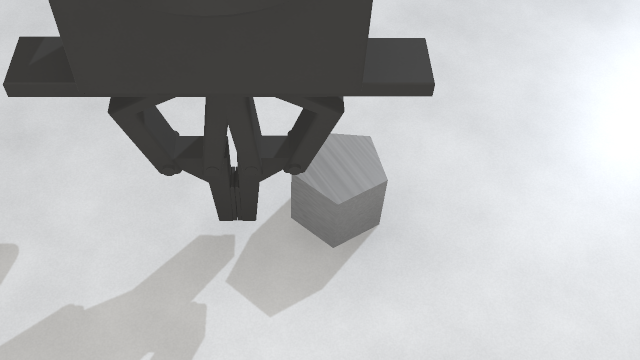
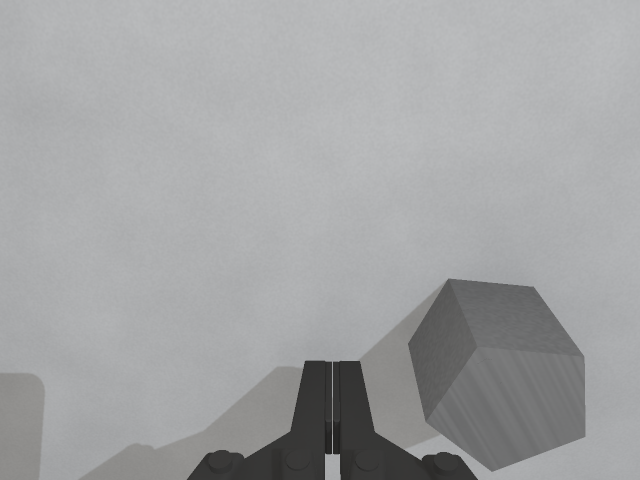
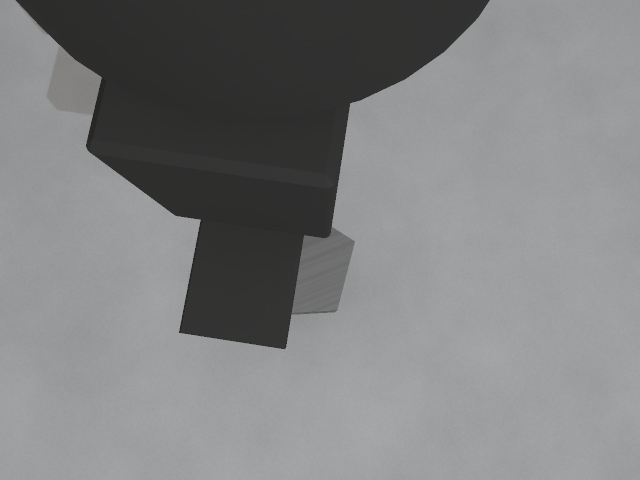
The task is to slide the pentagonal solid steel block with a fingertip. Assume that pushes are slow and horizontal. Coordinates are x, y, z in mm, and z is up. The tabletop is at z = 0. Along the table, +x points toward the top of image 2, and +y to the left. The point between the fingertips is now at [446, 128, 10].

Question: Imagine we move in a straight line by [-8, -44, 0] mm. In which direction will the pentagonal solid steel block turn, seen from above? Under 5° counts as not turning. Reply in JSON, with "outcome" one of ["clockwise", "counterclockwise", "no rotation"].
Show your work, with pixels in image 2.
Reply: The push goes from [332, 376] to [497, 403].
In image 2, it goes mostly right.
The center of mass is at [493, 366]. Projected to the push's height, it's at [488, 355].
The push's line passes below the center of mass.
Pushing right, below the center of mass, turns it counterclockwise.
Answer: {"outcome": "counterclockwise"}
